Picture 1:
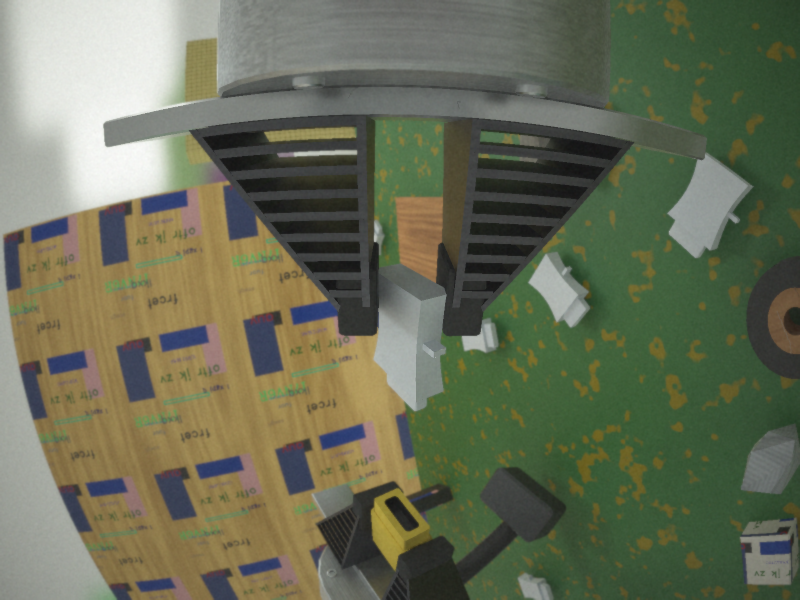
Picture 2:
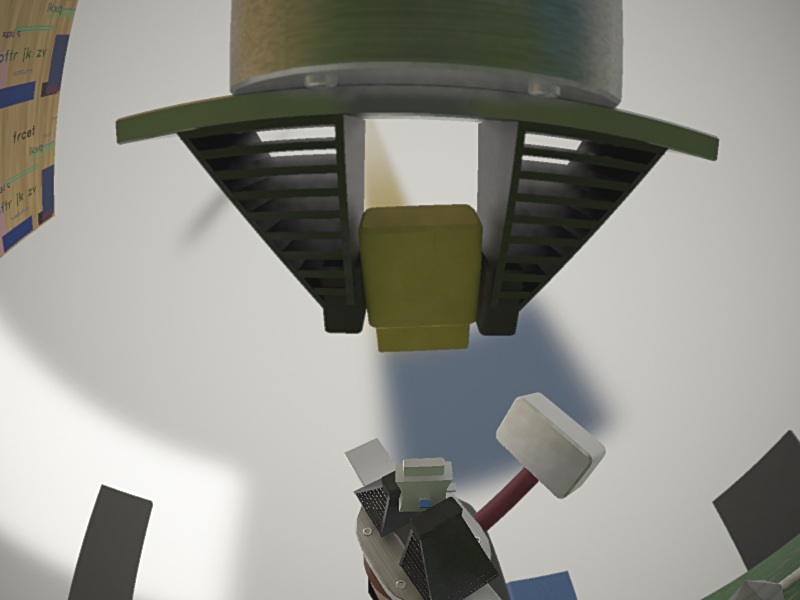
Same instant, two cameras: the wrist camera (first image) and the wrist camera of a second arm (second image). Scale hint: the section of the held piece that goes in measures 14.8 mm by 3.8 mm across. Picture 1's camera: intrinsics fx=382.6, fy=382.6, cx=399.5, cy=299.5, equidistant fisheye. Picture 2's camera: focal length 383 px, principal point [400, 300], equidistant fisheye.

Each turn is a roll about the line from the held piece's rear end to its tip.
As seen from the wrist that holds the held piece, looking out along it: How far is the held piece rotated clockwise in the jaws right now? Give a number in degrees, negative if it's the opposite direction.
-31

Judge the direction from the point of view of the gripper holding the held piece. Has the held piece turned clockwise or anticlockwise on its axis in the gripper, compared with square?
Anticlockwise

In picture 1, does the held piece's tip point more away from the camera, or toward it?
Away

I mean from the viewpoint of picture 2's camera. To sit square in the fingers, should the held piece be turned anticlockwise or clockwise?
Anticlockwise

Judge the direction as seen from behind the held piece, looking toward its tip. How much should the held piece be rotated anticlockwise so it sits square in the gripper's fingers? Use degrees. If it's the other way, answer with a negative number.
-31
